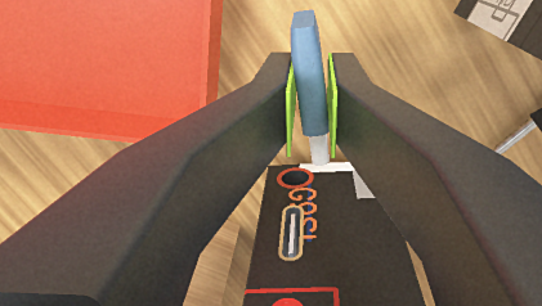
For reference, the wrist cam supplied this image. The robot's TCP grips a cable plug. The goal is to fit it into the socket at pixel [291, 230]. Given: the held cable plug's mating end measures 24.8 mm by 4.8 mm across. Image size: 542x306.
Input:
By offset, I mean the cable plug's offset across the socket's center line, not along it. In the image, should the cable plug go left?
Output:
Yes
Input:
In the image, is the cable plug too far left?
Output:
No
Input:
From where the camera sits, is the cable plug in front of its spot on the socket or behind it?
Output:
in front
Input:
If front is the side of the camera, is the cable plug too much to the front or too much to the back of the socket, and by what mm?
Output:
Too much to the front, 6 mm.
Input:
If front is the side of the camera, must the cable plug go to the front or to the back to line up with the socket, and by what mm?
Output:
To the back, 6 mm.
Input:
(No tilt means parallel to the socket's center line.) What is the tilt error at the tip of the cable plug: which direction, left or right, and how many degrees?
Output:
Right, 4°
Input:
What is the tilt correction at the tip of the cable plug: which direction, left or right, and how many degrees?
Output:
Left, 4°
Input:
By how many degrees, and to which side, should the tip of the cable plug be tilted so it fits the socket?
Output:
4° to the left
